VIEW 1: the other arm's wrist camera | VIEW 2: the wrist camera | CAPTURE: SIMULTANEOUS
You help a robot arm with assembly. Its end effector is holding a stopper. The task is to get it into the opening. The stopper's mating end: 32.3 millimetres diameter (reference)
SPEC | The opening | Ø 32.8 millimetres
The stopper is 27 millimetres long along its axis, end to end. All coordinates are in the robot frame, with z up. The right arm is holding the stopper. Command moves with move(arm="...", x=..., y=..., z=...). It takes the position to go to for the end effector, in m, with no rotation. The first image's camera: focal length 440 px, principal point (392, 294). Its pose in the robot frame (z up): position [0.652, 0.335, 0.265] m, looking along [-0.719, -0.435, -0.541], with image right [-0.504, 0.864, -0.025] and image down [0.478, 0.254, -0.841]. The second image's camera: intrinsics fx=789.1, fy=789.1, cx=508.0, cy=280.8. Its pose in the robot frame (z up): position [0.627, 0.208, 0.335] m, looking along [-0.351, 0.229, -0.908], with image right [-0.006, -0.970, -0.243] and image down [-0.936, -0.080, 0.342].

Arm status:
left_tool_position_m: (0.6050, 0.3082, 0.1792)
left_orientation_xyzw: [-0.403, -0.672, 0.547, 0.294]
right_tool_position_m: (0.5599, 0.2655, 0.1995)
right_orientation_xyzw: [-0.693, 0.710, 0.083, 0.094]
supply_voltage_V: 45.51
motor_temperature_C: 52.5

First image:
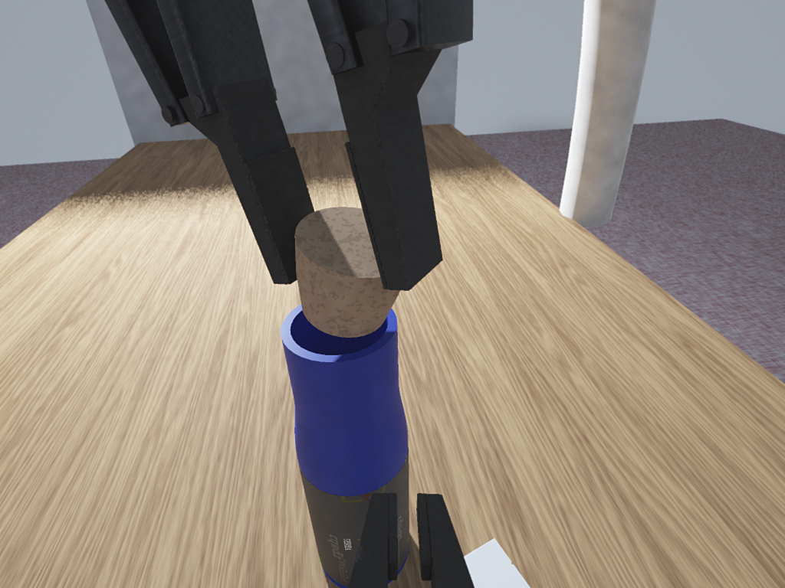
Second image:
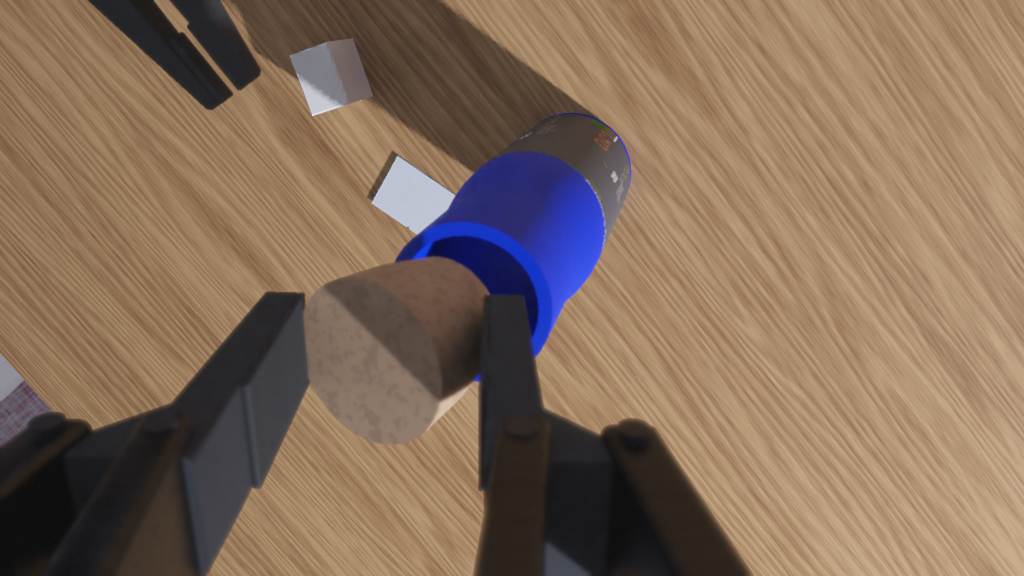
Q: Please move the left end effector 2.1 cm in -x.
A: move(arm="left", x=0.5840, y=0.3082, z=0.1792)
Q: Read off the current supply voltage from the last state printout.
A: 45.51 V
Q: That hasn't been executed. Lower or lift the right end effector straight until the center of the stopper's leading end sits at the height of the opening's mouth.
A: move(arm="right", x=0.5599, y=0.2655, z=0.1914)
